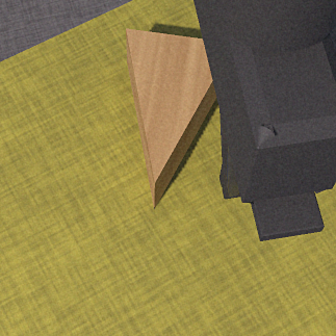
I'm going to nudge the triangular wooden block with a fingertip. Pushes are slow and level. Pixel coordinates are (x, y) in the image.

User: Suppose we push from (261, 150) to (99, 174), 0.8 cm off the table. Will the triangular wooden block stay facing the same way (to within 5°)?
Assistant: No
